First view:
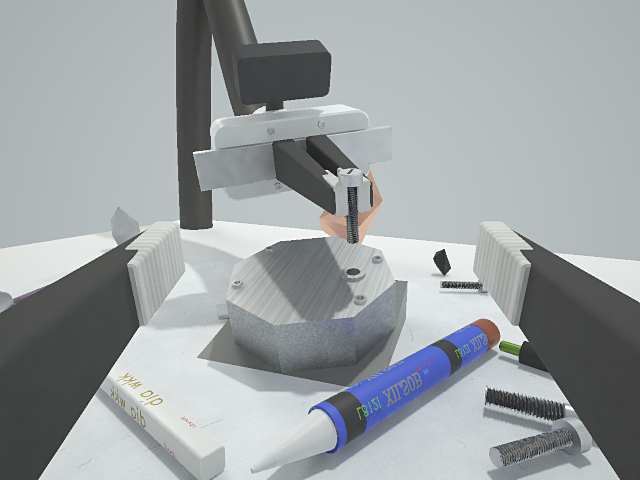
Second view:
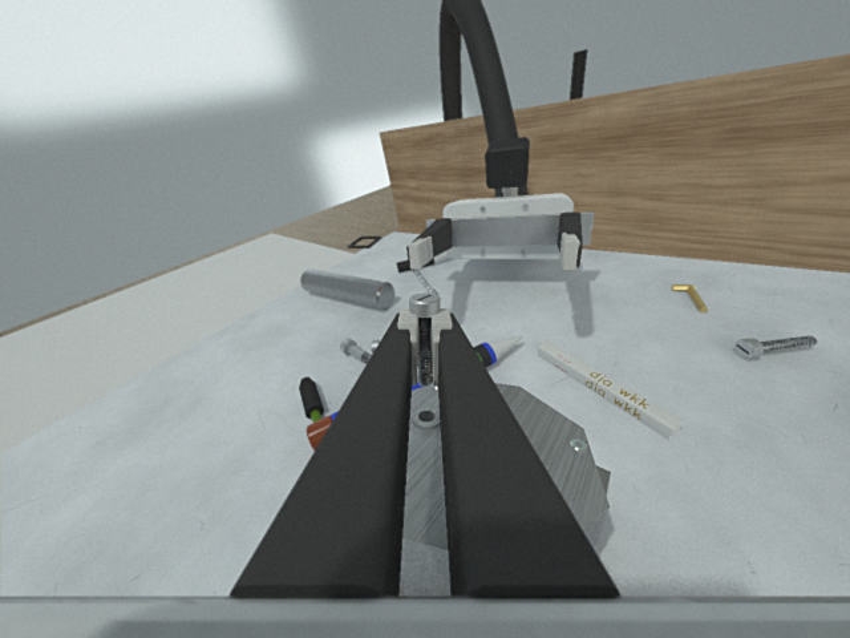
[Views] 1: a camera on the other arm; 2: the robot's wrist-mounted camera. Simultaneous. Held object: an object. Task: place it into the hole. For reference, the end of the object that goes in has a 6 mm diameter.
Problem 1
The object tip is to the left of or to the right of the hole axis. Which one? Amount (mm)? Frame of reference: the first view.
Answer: Right, 0.6 mm

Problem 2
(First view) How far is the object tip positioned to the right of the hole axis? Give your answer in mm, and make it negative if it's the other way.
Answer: 0.6

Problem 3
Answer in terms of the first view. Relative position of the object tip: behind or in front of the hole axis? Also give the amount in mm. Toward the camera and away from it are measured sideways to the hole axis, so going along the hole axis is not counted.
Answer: Behind, 0.2 mm

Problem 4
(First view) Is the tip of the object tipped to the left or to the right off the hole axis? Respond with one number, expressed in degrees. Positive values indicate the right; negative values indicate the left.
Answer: 0
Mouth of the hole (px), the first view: [353, 271]
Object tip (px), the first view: [353, 241]
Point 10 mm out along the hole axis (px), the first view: [352, 254]
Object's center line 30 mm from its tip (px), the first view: [350, 184]
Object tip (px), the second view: [425, 382]
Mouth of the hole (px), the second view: [426, 416]
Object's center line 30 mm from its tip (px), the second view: [424, 313]
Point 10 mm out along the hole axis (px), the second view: [426, 396]
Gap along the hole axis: 17.1 mm
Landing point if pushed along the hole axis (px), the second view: [425, 416]
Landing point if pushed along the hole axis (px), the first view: [354, 271]
